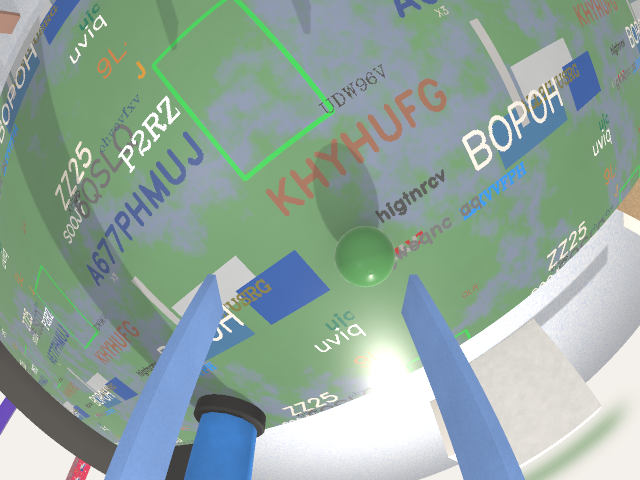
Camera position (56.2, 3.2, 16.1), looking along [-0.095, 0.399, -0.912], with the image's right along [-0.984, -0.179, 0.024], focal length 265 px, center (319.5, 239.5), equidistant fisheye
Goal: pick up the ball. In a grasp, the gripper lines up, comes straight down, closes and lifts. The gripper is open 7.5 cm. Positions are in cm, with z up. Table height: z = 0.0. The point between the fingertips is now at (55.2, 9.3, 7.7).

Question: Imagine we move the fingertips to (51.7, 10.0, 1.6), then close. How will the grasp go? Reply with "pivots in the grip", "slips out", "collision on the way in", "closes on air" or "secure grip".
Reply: secure grip

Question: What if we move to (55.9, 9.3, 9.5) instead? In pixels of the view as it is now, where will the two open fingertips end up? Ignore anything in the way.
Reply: (186, 317) and (398, 320)

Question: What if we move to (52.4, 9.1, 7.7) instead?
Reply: (287, 300) and (460, 294)

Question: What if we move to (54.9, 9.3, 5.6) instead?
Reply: (237, 268) and (395, 268)

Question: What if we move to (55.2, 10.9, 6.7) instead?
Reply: (227, 308) and (386, 308)
